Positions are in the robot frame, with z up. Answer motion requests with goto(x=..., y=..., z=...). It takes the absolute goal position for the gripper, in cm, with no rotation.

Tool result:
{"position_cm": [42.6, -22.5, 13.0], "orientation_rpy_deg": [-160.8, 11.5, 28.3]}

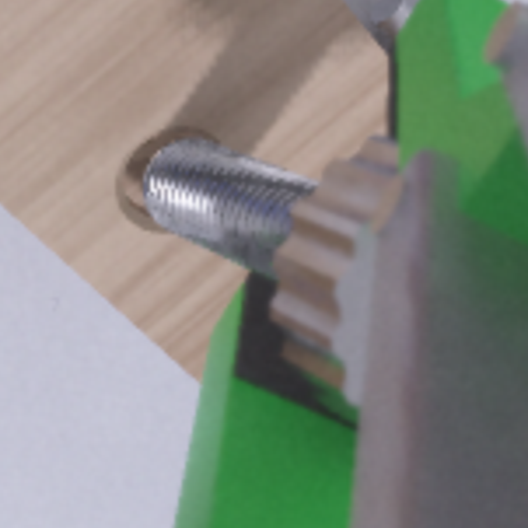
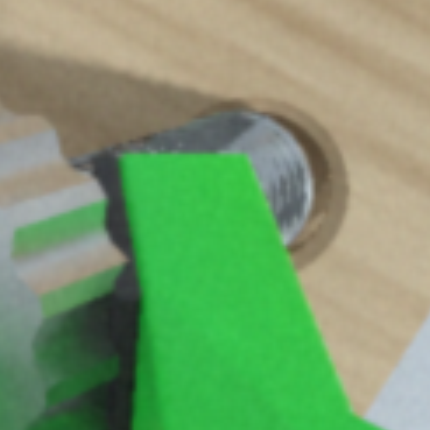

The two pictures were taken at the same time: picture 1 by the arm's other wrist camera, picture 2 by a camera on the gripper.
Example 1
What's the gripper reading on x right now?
42.6 cm
